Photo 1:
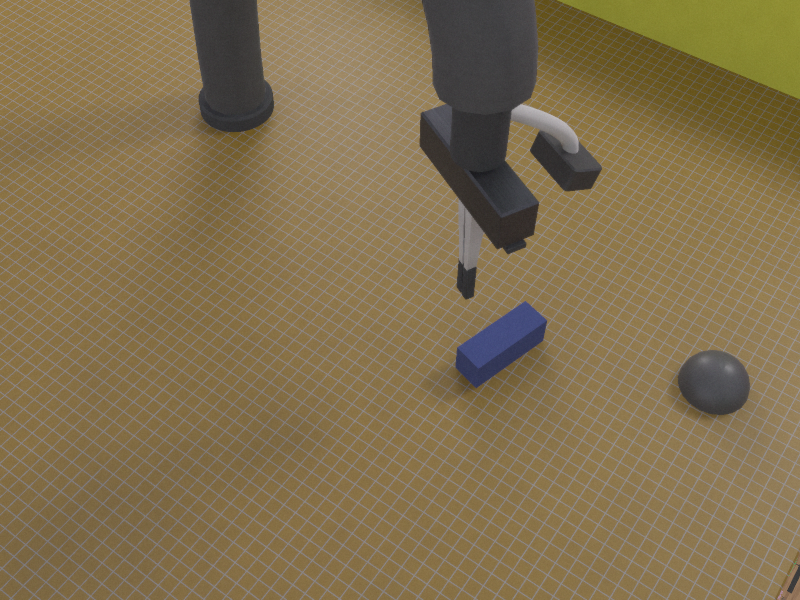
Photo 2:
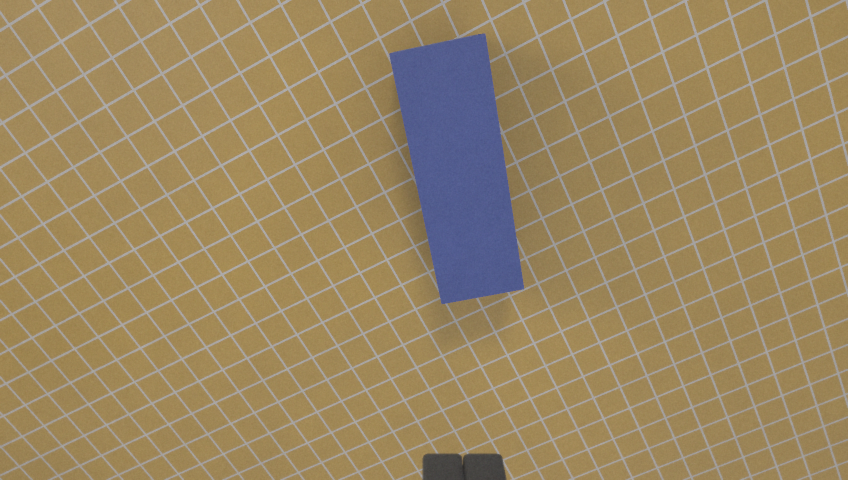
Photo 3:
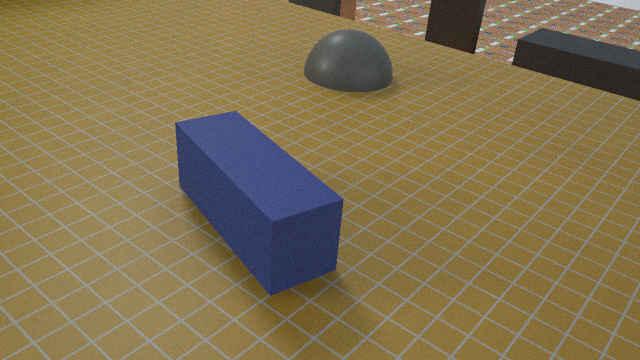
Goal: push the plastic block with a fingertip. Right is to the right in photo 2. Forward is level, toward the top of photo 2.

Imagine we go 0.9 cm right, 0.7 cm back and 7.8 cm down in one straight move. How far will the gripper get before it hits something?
All the way
